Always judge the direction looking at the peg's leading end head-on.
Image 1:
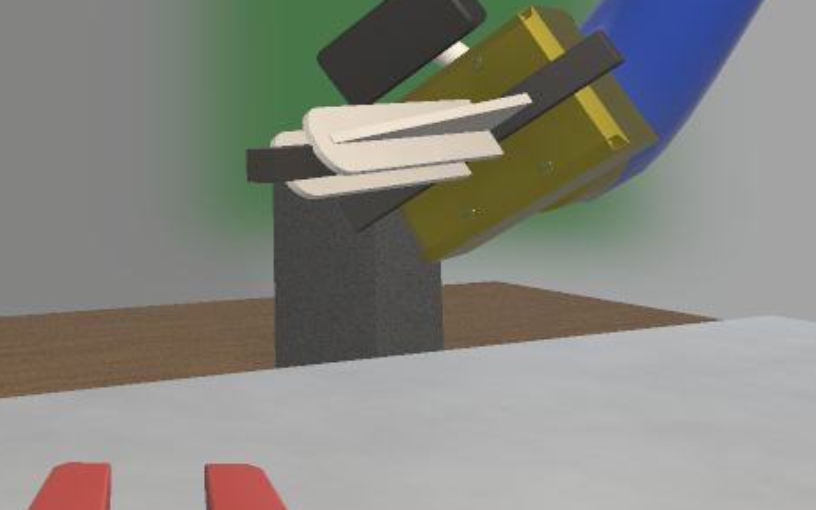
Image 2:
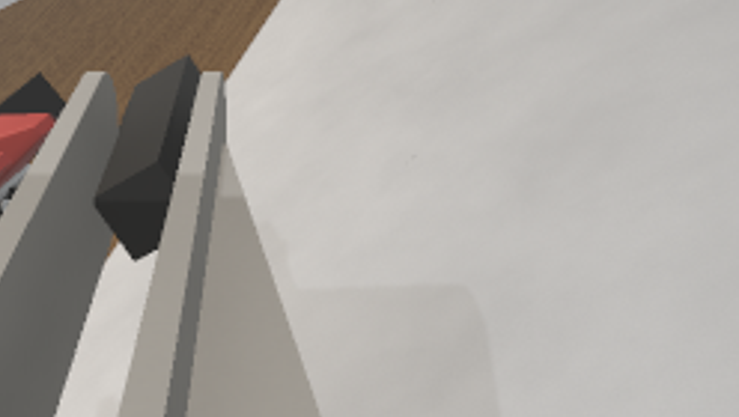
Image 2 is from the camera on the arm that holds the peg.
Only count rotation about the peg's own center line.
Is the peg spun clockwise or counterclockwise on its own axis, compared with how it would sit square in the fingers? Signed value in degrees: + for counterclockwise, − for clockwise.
-31
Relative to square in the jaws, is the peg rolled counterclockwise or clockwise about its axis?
Clockwise
